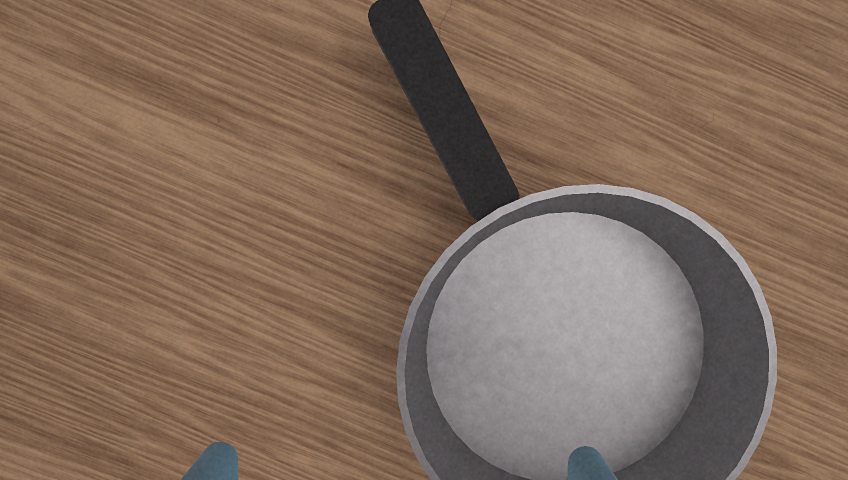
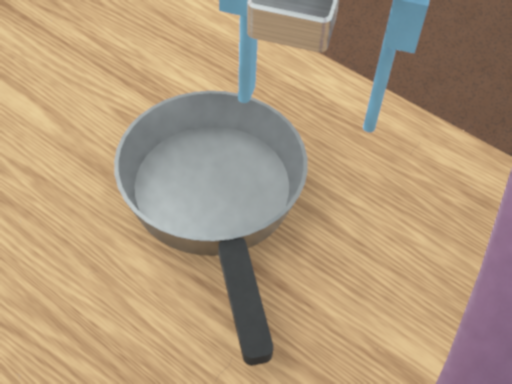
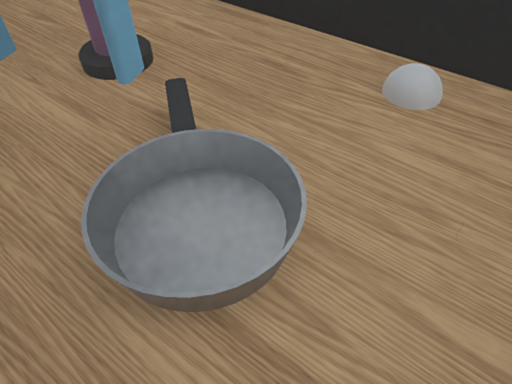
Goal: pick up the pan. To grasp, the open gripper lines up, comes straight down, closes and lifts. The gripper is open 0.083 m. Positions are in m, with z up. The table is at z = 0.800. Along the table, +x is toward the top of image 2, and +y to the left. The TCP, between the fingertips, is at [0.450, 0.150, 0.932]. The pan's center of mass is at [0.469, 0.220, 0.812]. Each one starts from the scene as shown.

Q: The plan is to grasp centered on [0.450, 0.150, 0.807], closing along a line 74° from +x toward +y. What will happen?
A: It swings in the fingers, since they grip too far from its center of mass.

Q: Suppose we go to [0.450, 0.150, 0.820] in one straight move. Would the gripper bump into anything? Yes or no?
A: No
